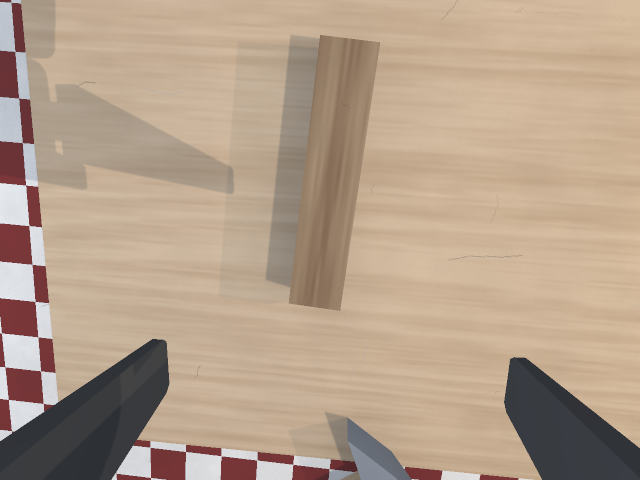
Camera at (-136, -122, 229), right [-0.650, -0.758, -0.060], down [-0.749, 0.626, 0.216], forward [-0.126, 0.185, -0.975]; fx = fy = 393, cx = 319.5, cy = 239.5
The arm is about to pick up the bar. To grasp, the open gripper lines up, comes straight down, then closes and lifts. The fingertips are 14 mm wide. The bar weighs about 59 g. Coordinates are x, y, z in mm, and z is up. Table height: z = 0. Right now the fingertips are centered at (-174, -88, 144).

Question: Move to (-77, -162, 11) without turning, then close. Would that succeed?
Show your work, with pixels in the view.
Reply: Open fingertips: (249, 9) and (410, 9)
Their height above the table: 11 mm
Way in: clear.
Between the pads: nothing. They close 8 mm to the side of it.
Answer: No.
